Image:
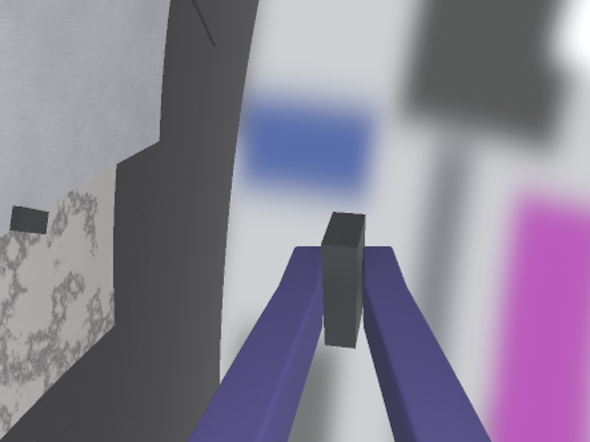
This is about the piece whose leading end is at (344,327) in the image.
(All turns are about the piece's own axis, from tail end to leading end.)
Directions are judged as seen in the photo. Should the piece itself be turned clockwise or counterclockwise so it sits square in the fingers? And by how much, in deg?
counterclockwise, 8°
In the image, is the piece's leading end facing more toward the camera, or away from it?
away
